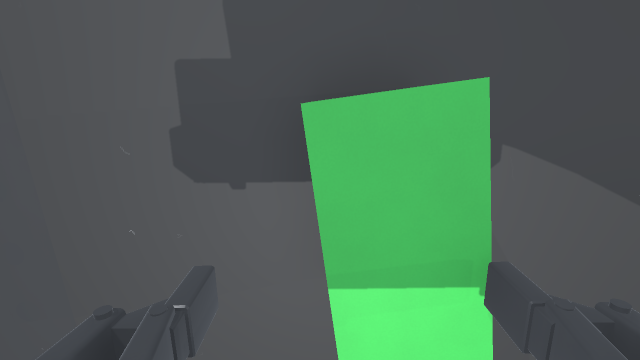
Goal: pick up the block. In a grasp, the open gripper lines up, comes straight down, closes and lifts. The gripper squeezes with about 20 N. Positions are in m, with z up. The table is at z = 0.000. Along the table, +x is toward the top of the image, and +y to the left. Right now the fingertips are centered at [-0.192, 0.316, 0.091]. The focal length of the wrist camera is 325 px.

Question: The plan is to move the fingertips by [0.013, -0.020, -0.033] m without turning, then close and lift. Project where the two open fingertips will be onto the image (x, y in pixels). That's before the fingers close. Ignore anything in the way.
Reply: [281, 221] and [495, 218]

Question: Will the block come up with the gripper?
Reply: Yes.
